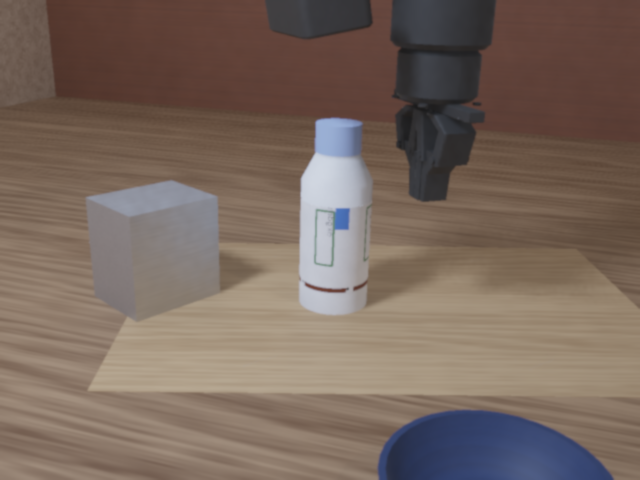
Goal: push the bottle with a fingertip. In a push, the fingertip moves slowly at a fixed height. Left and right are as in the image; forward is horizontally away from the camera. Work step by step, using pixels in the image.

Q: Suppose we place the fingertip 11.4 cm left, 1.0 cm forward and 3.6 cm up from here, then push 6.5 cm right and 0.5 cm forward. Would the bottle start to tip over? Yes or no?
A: Center of mass: (335, 226)
Path: (239, 128) to (348, 130)
The push is 11.3 cm up, and the edge of the base is 2.2 cm past the center of mass.
Tipping takes table friction over about 0.2, and most tables have more.
Answer: Yes
